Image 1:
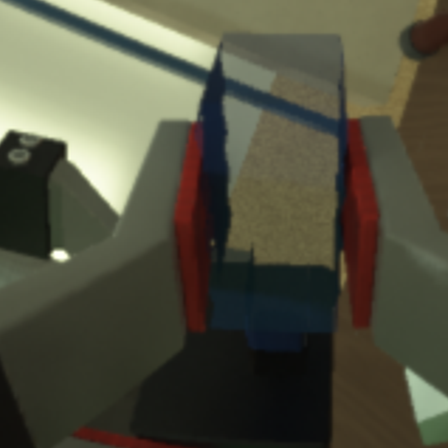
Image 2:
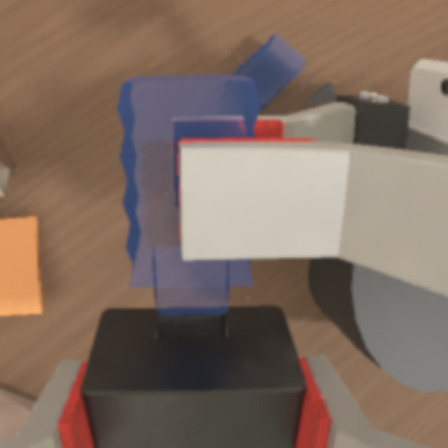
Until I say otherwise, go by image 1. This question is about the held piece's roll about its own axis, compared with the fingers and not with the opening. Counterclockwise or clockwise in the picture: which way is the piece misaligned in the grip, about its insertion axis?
clockwise
